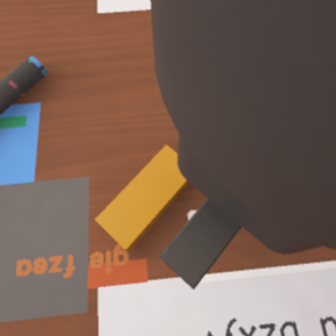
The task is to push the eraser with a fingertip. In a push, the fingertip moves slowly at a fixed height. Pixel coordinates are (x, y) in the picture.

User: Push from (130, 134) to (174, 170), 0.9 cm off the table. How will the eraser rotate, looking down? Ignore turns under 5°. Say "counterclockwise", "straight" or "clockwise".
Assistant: clockwise
